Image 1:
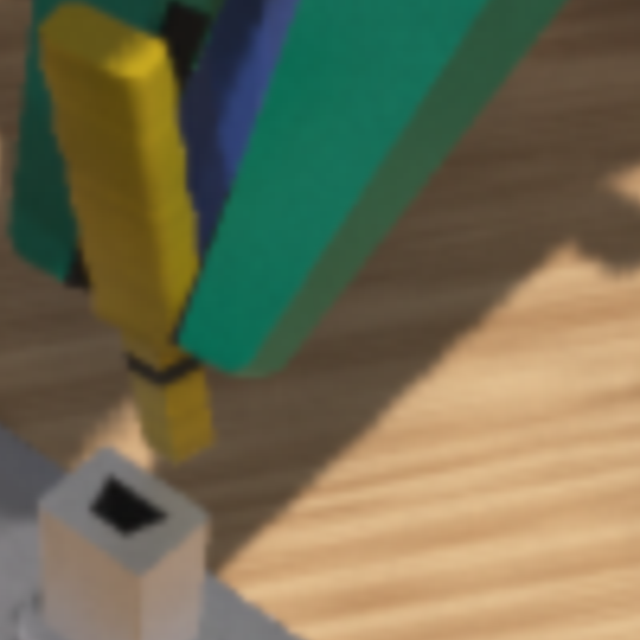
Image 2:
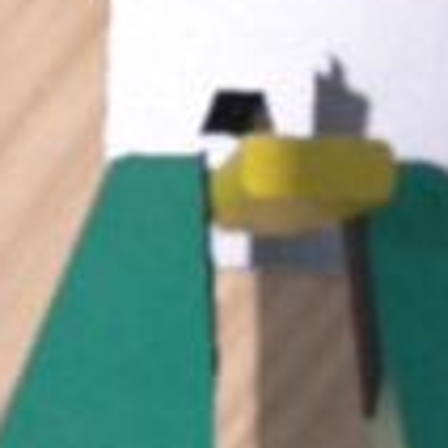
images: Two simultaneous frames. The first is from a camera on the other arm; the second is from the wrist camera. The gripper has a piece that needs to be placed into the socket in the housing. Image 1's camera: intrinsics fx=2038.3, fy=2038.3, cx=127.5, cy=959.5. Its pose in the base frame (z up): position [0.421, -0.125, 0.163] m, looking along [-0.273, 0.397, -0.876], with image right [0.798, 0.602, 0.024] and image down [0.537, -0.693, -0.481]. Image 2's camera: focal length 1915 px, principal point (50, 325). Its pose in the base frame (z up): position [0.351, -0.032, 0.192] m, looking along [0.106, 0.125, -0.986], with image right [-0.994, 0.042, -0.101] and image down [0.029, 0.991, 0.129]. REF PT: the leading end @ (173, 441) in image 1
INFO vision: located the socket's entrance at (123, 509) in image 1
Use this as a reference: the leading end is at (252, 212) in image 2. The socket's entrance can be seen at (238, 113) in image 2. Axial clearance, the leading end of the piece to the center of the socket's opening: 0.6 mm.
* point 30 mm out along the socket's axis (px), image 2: (236, 121)
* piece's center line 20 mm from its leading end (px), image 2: (278, 194)
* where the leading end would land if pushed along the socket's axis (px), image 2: (252, 212)
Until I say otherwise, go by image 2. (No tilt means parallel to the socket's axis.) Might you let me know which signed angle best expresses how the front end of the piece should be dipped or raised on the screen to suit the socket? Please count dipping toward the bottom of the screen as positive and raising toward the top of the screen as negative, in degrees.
-8°
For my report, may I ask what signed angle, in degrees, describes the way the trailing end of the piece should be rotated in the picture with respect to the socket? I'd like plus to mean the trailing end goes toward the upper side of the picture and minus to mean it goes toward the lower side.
-8°
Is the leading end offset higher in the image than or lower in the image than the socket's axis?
lower
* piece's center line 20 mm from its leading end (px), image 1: (143, 274)
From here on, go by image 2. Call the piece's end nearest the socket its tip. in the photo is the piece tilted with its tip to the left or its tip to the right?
left
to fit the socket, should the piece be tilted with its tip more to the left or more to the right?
right
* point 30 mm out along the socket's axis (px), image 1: (132, 233)
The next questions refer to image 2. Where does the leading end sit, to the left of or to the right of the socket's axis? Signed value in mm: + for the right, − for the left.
1.3
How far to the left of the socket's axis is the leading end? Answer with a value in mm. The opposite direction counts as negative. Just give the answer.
-1.3
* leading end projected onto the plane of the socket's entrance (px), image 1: (173, 446)
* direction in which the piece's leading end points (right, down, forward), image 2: [0.01, 0.01, 1.00]
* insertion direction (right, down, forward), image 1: [-0.02, 0.48, 0.88]
